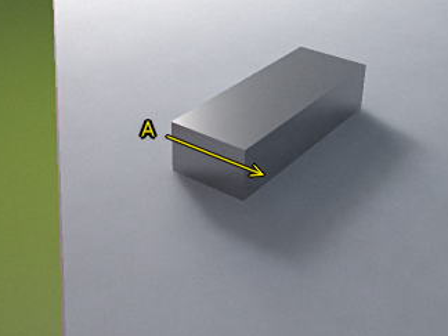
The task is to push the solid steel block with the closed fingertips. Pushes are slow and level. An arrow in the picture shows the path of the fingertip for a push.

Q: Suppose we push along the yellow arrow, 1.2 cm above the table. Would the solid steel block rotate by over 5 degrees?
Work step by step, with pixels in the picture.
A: The push goes from (167, 136) to (262, 174).
In the picture, it goes mostly right.
The center of mass is at (275, 114). Projected to the push's height, it's at (275, 123).
The push's line passes below the center of mass.
Pushing right, below the center of mass, turns it counterclockwise.
Answer: Yes
